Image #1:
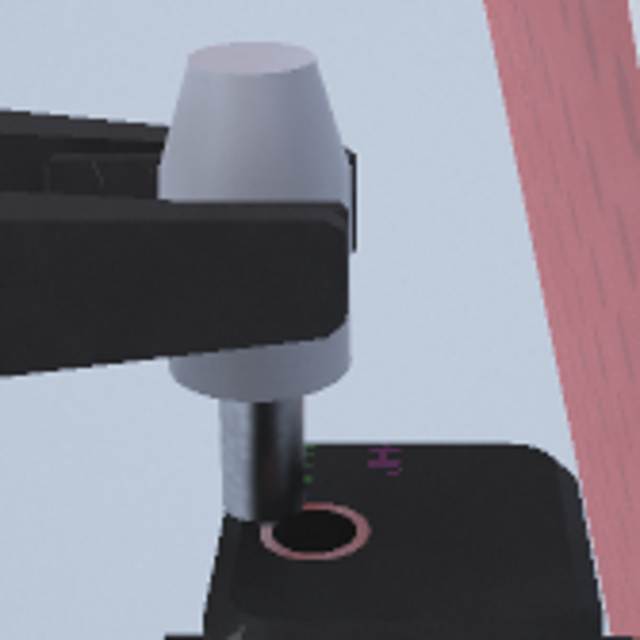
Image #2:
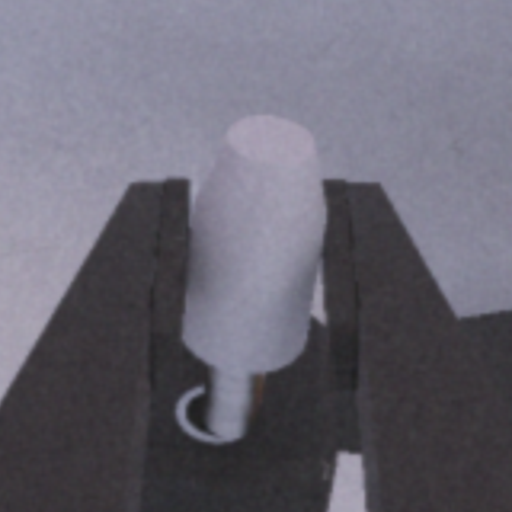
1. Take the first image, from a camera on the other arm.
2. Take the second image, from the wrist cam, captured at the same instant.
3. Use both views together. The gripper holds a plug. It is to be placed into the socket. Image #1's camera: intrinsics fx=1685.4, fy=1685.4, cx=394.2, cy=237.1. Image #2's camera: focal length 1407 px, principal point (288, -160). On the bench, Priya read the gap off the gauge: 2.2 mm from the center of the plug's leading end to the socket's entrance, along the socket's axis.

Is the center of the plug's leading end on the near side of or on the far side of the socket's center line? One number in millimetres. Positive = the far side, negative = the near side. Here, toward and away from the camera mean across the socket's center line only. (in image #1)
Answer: -1
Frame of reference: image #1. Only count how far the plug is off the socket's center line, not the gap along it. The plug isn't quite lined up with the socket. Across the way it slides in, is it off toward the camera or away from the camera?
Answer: toward
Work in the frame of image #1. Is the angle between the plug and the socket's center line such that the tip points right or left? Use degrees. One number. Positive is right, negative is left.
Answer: 0
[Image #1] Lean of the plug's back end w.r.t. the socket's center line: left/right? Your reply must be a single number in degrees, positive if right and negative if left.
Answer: 0
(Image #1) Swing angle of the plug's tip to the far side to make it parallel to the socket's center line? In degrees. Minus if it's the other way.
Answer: 0
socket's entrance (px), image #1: (314, 531)
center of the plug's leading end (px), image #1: (264, 511)
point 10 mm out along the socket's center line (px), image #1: (312, 398)
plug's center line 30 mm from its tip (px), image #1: (252, 74)
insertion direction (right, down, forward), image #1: [0.00, 0.93, 0.36]
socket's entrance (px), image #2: (214, 413)
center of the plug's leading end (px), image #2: (228, 422)
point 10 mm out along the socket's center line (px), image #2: (226, 330)
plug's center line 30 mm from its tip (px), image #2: (269, 149)
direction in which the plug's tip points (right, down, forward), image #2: [-0.13, 0.93, 0.35]
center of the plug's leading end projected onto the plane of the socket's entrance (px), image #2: (225, 440)
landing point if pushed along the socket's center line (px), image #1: (265, 540)
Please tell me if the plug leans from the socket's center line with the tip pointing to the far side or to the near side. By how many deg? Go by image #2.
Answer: 0°
